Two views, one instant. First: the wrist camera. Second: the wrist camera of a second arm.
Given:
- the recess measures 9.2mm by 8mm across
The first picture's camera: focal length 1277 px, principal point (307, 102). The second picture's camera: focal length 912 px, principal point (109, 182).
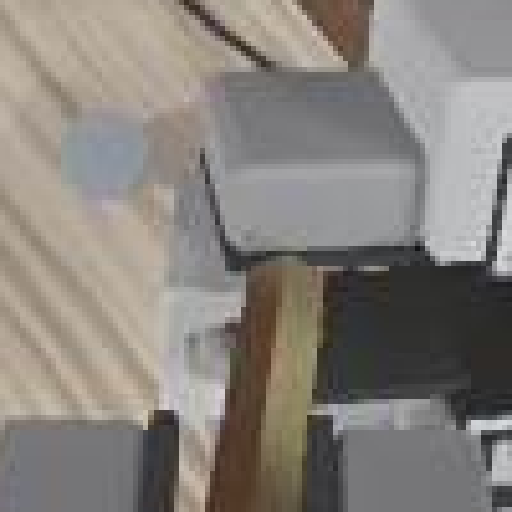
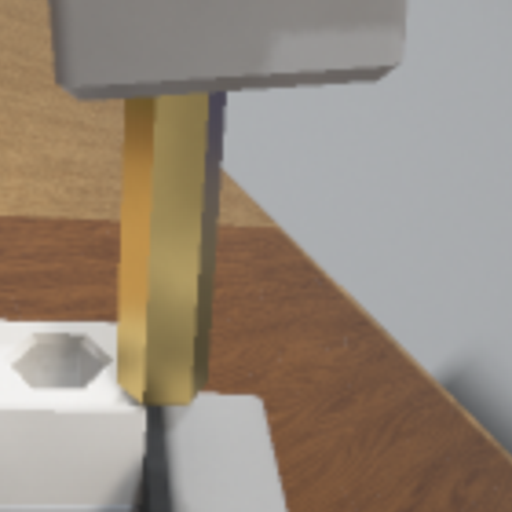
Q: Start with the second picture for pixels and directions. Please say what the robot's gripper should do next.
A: Swing the gripped bit's tail end 5° toward the camera, pivoting on its tip. Shift the gripped bit 9.9 mm left and 4.2 mm away from the camera. Then push it straight in.
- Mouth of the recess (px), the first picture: (232, 359)
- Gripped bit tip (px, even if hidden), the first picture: (286, 286)
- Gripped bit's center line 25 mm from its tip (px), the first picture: (260, 467)
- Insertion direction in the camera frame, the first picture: [-0.02, -0.45, 0.89]
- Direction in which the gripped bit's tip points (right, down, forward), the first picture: [0.07, -0.46, 0.89]
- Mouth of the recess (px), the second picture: (58, 360)
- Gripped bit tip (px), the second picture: (161, 387)
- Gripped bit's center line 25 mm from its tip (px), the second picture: (174, 124)
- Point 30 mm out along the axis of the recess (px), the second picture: (66, 58)
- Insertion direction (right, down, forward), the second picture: [-0.04, 0.92, 0.39]
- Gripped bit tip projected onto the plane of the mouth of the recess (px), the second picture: (161, 391)
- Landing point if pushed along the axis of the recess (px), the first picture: (286, 283)
